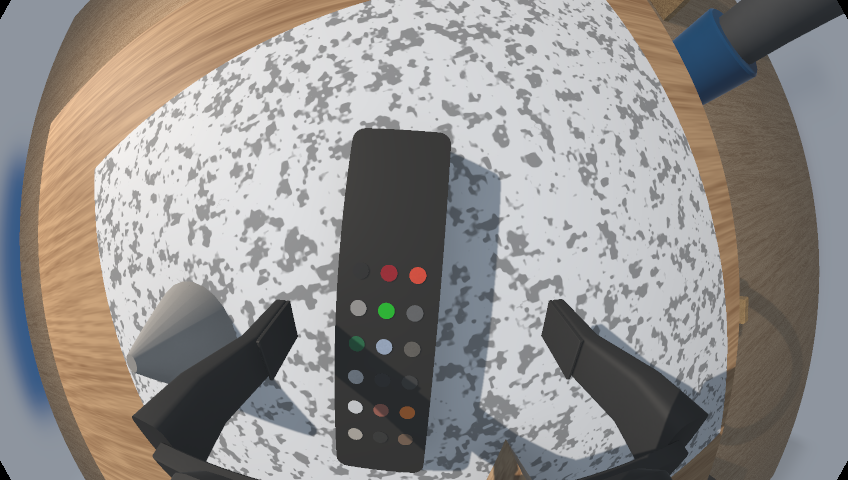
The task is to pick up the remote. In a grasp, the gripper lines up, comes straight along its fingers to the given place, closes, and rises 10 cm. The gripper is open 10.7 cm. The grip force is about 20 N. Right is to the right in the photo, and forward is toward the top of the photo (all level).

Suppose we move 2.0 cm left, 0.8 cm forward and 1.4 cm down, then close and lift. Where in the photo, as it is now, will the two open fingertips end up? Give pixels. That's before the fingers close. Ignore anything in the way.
(268, 293) and (492, 297)

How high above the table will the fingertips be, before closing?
0.8 cm

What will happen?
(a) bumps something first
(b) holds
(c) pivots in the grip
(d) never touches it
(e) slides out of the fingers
b

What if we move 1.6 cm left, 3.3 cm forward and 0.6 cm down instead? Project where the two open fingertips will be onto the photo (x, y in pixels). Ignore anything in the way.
(267, 241) and (506, 241)

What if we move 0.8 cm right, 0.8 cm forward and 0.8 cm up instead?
(304, 303) and (570, 300)

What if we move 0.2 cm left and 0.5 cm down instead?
(295, 316) and (536, 316)
